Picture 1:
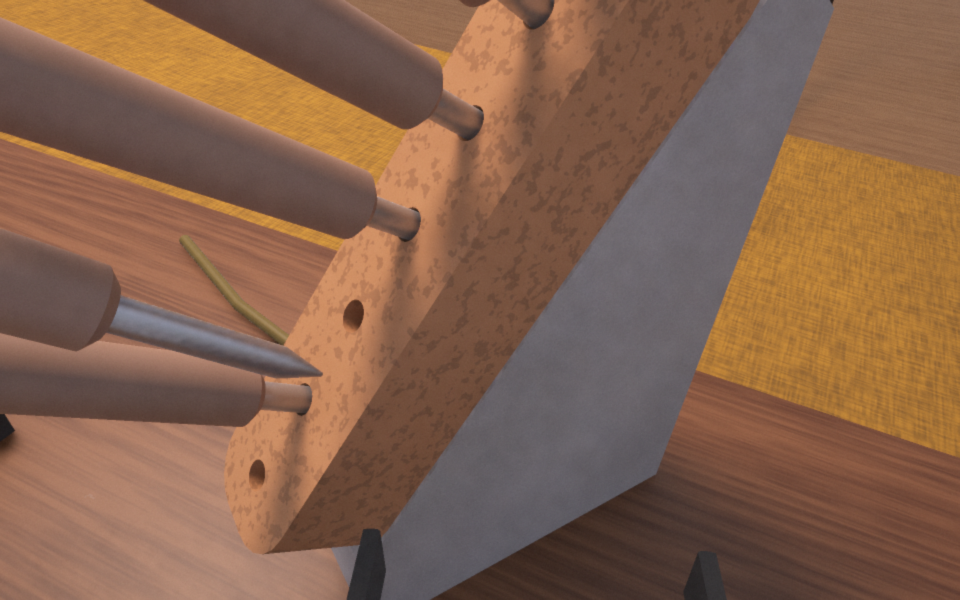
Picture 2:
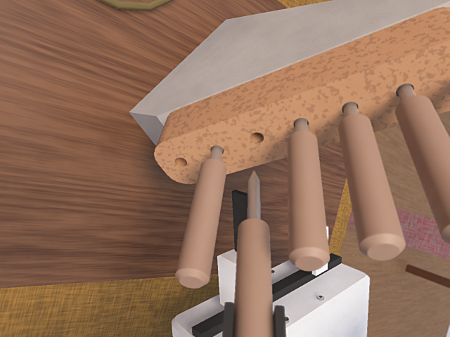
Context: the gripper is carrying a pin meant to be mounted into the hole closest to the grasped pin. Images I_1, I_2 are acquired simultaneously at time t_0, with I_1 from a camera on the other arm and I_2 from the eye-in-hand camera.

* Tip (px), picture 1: (321, 374)
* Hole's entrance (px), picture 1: (353, 316)
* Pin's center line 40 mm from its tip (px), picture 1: (86, 306)
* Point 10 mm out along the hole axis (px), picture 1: (310, 307)
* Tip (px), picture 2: (254, 171)
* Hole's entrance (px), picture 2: (256, 137)
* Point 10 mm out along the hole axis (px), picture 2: (255, 151)
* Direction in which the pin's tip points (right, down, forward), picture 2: [0.07, -0.61, 0.79]
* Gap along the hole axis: 9 mm
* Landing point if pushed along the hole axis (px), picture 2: (255, 158)
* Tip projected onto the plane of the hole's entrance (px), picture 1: (362, 379)
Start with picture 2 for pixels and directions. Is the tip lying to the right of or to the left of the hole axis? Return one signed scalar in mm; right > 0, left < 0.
0
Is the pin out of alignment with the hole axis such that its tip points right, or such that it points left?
Left
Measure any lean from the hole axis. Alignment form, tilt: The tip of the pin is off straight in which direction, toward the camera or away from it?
The tip is off straight by 7° away from the camera.
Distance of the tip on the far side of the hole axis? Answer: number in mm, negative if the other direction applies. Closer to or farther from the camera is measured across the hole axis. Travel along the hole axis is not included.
14
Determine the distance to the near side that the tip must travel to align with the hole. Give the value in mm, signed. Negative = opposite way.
14
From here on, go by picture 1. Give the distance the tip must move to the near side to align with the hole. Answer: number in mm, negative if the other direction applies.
-7
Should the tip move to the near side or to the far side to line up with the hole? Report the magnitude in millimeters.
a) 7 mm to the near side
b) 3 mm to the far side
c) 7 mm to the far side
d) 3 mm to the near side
c
